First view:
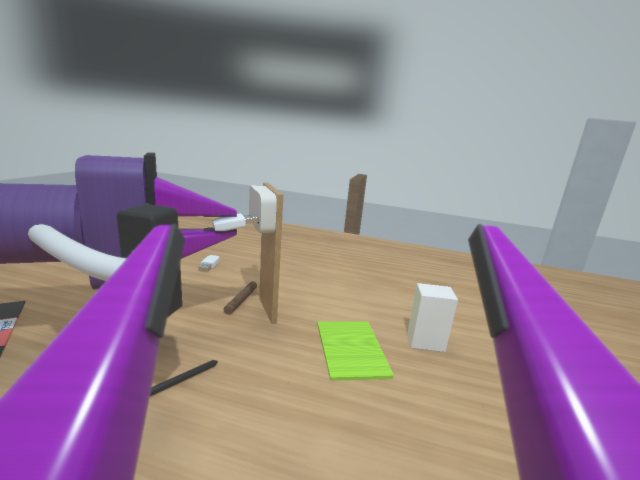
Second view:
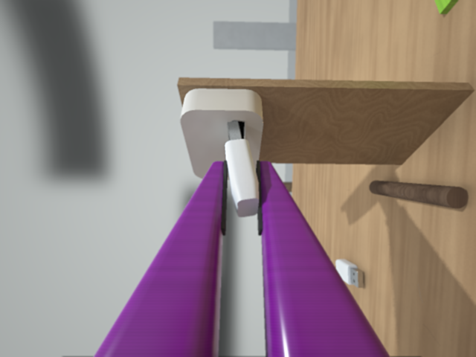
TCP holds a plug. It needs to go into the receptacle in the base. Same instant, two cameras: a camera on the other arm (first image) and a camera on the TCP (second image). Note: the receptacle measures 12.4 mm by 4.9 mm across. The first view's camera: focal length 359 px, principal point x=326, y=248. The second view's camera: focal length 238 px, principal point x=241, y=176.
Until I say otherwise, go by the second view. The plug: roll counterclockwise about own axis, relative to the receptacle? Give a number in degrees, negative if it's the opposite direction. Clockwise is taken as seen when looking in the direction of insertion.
1
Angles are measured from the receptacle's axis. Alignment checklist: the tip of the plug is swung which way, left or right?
left
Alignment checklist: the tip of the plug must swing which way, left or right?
right
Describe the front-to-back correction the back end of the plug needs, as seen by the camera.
Leaning away from the camera
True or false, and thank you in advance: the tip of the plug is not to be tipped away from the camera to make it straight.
True
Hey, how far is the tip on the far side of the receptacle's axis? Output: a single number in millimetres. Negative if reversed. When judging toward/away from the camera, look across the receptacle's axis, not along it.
-0.6
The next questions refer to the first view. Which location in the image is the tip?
x=257, y=217
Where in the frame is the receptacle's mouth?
x=257, y=220
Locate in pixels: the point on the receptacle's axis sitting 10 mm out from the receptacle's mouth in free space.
x=246, y=220
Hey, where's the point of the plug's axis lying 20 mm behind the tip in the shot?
x=234, y=221
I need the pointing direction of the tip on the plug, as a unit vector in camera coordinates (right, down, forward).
[0.91, -0.21, 0.36]
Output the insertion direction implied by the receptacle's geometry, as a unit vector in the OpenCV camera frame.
[0.92, -0.05, 0.39]
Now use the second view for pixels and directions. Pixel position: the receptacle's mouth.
x=238, y=131
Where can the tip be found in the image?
x=232, y=131
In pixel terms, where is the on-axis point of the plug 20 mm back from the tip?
x=240, y=168
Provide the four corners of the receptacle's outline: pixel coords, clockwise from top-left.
x=232, y=121, x=244, y=121, x=243, y=141, x=233, y=141
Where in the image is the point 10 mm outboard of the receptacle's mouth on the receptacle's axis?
x=238, y=149
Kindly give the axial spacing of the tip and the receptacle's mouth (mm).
0.7
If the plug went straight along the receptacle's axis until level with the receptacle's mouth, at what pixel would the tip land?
x=232, y=130
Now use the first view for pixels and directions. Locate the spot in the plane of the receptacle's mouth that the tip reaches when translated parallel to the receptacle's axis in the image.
x=257, y=217
